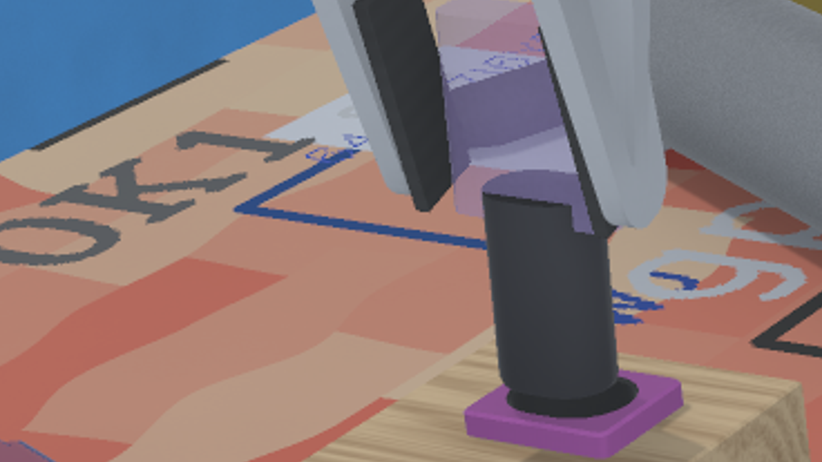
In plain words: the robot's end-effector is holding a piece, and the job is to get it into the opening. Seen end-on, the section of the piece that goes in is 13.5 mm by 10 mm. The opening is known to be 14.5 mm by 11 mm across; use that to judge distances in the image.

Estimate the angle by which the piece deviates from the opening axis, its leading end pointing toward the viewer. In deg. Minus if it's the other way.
-1

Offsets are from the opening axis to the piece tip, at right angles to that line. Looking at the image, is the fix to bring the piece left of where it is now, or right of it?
The fix is to bring it right.

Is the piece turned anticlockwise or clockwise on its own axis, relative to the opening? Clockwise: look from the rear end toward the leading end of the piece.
Anticlockwise

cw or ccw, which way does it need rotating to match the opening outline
cw

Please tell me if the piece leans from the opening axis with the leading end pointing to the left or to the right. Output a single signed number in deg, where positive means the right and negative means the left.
-2

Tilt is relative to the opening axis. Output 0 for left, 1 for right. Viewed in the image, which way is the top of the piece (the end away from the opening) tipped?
1

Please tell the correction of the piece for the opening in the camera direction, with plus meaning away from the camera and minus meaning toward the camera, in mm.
+1.5 mm

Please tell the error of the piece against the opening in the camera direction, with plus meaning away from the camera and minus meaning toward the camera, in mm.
-1.5 mm
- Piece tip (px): (559,378)
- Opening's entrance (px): (572,394)
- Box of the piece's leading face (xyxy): [503, 359, 615, 398]
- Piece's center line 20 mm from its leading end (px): (544,210)
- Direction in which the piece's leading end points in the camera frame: [0.02, 0.91, 0.40]
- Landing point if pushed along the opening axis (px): (562,401)
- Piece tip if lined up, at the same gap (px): (569,372)
